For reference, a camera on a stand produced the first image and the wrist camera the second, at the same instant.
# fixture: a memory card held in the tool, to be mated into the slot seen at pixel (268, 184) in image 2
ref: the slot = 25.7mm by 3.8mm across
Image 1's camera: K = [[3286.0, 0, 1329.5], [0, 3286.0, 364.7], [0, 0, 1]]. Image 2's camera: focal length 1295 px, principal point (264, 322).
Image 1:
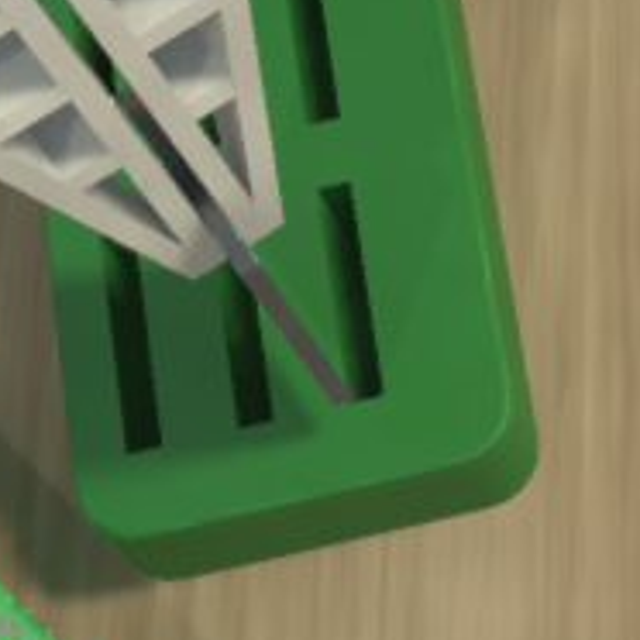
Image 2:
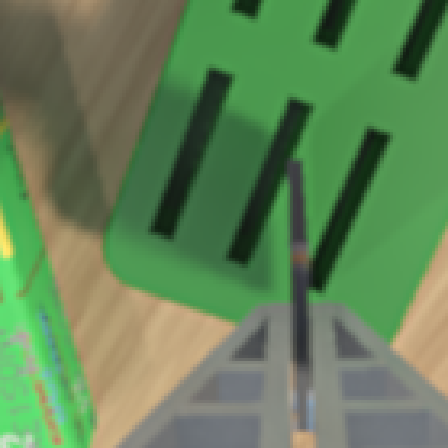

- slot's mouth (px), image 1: (240, 315)
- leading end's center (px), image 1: (285, 317)
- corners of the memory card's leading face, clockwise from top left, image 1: (219, 239), (236, 228), (353, 397), (335, 408)
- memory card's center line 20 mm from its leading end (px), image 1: (225, 233)
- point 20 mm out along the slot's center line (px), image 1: (180, 235)
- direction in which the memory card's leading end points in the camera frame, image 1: [0.00, 0.40, 0.92]
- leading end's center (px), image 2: (296, 243)
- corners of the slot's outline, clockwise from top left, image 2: (289, 95), (314, 105), (248, 268), (224, 259)
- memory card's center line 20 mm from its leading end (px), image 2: (299, 299)
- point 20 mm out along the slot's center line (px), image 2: (267, 235)
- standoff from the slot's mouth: 6 mm
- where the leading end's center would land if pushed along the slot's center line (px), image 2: (296, 227)
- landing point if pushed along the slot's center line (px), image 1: (302, 341)
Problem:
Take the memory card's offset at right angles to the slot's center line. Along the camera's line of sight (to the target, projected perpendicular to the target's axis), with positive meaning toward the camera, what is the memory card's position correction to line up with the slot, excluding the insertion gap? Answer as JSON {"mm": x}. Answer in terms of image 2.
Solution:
{"mm": 6}
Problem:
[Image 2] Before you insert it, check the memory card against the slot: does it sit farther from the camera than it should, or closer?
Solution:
Farther
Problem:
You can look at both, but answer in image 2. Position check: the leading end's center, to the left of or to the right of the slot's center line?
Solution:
right
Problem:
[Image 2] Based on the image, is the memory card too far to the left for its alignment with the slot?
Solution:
No
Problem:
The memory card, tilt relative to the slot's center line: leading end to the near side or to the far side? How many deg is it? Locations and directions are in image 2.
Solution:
1 degree to the far side
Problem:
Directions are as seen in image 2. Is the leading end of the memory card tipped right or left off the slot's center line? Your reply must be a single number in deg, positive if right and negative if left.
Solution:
0
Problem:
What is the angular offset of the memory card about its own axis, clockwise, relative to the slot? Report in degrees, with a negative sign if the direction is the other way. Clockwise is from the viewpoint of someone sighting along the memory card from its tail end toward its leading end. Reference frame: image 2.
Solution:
-23
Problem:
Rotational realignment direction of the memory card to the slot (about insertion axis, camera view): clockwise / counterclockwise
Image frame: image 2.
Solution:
clockwise
